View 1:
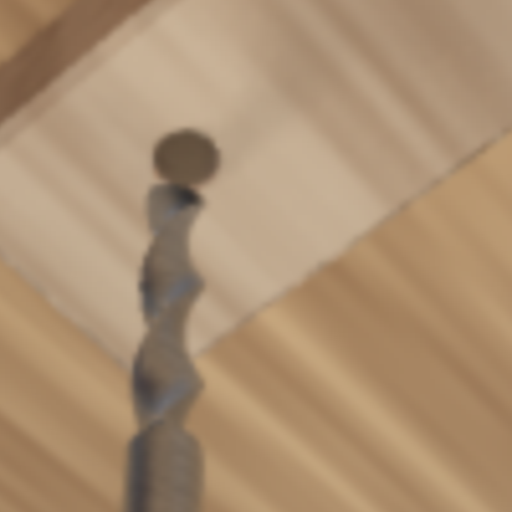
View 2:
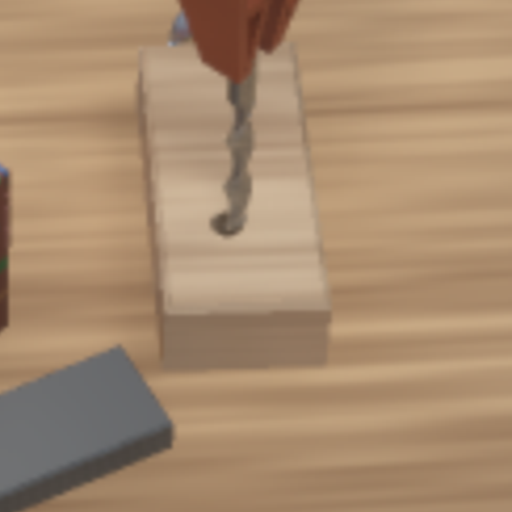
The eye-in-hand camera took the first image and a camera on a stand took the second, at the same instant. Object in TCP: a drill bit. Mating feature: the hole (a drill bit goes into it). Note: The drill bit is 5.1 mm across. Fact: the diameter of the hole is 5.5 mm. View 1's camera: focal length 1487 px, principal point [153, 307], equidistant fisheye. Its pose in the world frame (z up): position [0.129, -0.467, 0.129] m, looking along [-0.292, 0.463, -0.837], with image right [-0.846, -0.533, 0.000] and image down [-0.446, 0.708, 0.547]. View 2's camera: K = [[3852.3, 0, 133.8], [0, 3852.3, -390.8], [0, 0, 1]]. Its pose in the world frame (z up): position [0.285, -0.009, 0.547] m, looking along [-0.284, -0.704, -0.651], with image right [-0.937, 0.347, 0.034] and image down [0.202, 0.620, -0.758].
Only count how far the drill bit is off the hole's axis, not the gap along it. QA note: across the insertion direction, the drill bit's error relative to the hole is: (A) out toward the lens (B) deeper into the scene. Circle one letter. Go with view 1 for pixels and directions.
B
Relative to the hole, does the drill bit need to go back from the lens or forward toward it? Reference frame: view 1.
Forward toward the lens, 2.2 mm.
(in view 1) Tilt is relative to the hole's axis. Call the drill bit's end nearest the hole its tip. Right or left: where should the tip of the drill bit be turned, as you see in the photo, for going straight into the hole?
left
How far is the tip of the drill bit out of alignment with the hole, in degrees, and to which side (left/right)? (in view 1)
2.1 degrees, right
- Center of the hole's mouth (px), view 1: [186, 160]
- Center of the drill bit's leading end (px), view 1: [177, 197]
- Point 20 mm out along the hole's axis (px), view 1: [191, 287]
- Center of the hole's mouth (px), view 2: [227, 223]
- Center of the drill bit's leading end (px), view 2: [235, 223]
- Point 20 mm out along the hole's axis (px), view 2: [232, 148]
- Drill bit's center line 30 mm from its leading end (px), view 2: [240, 113]
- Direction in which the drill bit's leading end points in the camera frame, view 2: [-0.01, 0.74, 0.67]
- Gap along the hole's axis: 2.3 mm
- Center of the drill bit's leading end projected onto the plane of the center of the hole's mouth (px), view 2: [234, 232]
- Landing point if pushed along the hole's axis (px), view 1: [176, 184]
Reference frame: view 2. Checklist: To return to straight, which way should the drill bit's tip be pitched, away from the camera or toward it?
The tip should be pitched 1.8° toward the camera.
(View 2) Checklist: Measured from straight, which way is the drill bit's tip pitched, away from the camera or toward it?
The tip is pitched 1.8° away from the camera.
